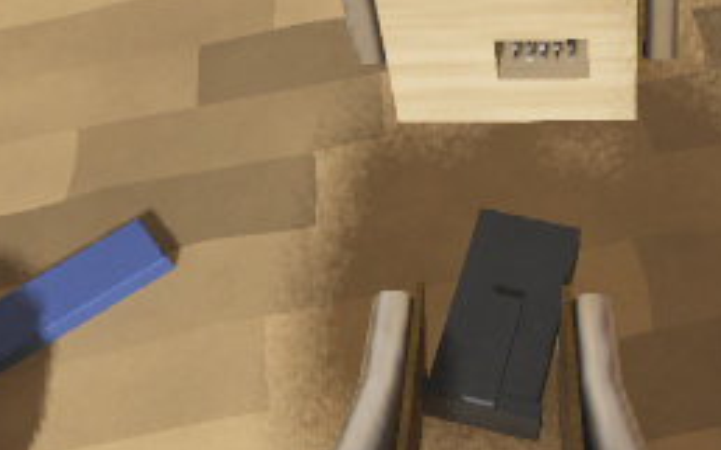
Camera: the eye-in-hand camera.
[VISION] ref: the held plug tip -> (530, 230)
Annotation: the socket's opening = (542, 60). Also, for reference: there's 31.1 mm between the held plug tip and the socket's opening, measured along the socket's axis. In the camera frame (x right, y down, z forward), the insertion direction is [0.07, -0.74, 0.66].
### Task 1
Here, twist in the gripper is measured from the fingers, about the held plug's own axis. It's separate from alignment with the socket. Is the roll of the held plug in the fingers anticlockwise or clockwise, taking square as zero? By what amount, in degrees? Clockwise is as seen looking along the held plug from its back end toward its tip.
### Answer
1.0° anticlockwise
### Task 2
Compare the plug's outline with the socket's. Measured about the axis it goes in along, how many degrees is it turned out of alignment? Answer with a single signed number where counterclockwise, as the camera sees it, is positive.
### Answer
-6.4 degrees
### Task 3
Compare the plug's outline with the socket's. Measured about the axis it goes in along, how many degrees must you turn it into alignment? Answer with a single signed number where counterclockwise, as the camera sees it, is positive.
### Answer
+6.4 degrees
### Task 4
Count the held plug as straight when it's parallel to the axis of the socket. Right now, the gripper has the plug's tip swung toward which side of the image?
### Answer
Right
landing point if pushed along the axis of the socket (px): (543, 78)
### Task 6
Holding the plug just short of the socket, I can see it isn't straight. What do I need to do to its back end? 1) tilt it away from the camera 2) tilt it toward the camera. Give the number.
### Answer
2
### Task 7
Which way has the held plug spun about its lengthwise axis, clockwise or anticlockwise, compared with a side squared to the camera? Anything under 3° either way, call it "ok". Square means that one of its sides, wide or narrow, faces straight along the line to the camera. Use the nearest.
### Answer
anticlockwise
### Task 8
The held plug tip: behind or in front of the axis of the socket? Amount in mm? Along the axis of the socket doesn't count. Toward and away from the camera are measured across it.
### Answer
3 mm behind
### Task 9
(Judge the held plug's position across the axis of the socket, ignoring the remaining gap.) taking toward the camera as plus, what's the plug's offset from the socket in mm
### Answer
-3 mm
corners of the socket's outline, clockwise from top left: (493, 40), (588, 39), (589, 78), (497, 79)
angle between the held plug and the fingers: 30.3°
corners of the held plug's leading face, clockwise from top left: (481, 206), (581, 227), (578, 253), (482, 232)
